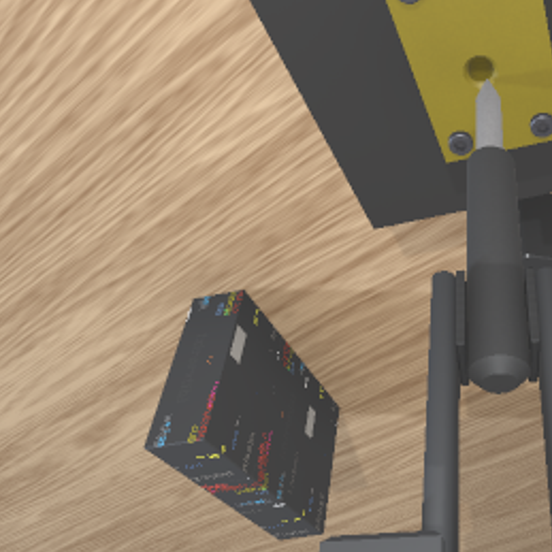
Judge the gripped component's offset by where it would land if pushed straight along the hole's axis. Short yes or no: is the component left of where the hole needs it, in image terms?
No
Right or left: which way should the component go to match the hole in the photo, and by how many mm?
Left, 1.4 mm
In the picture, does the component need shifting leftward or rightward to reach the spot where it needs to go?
It needs shifting leftward.
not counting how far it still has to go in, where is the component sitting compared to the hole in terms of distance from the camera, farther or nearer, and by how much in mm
farther, 2.1 mm
